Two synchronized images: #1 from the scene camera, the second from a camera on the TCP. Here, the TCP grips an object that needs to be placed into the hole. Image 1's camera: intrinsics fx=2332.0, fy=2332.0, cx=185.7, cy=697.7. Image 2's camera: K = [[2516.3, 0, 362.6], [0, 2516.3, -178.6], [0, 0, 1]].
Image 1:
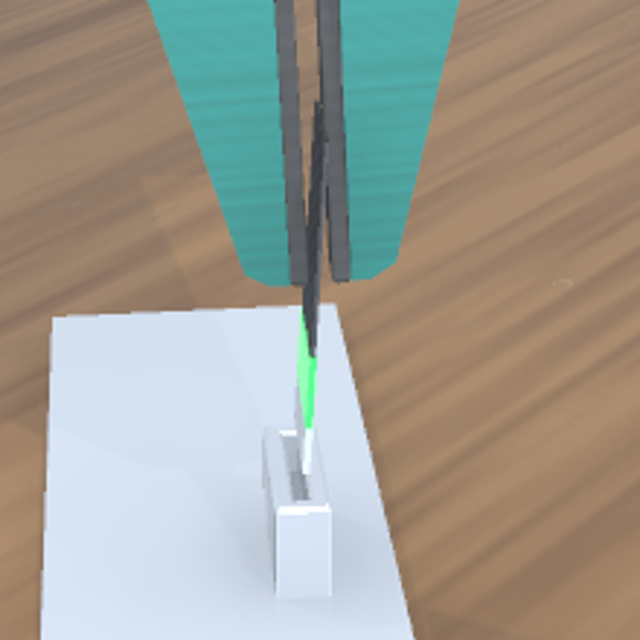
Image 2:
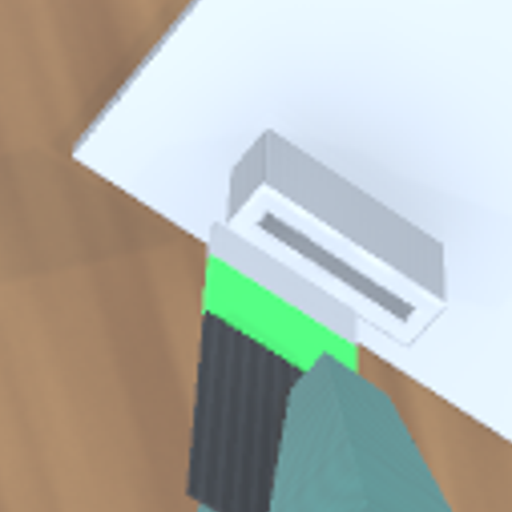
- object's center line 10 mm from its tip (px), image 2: (280, 358)
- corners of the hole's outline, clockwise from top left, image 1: (283, 432), (297, 431), (309, 498), (294, 499)
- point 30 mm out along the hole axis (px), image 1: (292, 128)
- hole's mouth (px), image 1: (296, 464)
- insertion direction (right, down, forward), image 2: [0.00, -0.37, 0.93]
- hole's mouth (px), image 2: (336, 270)
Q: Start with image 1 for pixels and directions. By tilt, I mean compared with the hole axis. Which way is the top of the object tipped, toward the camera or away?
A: away
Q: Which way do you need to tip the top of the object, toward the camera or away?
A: toward
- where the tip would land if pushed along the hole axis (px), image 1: (302, 487)
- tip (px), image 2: (284, 269)
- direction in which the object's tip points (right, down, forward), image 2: [0.00, -0.45, 0.89]
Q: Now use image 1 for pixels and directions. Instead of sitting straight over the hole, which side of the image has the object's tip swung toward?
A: Left
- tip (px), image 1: (301, 444)
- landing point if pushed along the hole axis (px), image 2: (286, 239)
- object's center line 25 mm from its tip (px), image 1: (319, 153)
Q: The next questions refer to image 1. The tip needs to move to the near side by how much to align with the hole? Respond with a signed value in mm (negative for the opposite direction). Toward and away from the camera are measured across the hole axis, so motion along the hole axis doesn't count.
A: -4
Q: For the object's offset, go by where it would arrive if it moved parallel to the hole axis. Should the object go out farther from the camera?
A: Yes
